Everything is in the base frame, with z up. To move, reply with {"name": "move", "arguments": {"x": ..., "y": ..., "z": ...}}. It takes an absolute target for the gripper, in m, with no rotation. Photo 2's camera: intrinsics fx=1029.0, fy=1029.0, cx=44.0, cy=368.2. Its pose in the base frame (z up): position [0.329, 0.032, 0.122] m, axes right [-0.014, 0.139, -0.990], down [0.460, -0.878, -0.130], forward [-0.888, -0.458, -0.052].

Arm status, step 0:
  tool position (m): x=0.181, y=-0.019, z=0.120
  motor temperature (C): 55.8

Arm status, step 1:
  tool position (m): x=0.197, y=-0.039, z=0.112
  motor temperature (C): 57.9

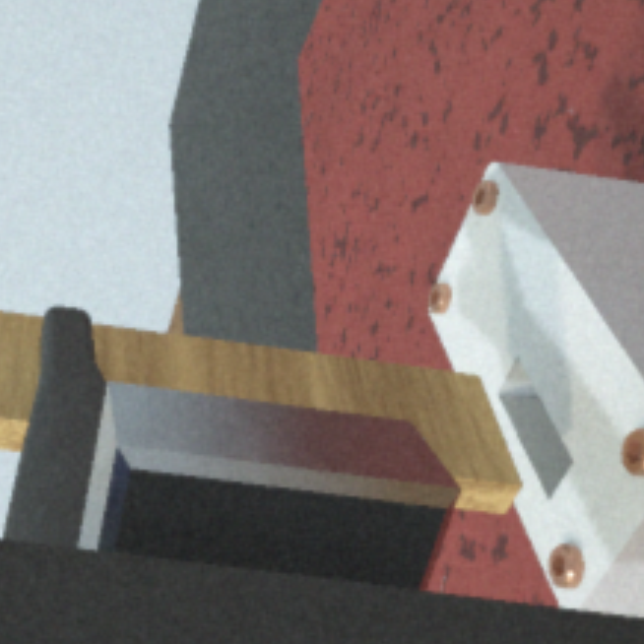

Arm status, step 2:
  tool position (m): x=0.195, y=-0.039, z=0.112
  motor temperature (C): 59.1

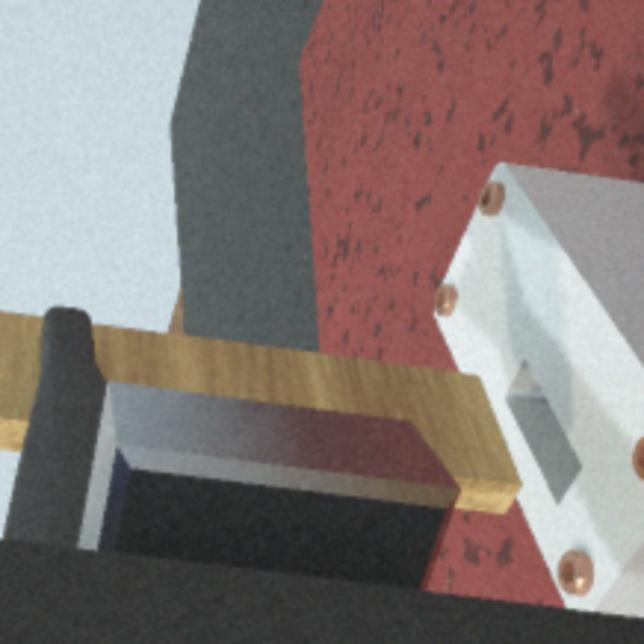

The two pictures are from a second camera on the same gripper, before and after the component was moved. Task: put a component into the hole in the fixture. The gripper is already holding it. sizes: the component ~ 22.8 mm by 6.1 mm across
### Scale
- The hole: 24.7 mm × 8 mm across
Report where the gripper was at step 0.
x=0.181, y=-0.019, z=0.120

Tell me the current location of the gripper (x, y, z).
x=0.195, y=-0.039, z=0.112

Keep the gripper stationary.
{"name": "move", "arguments": {"x": 0.195, "y": -0.039, "z": 0.112}}
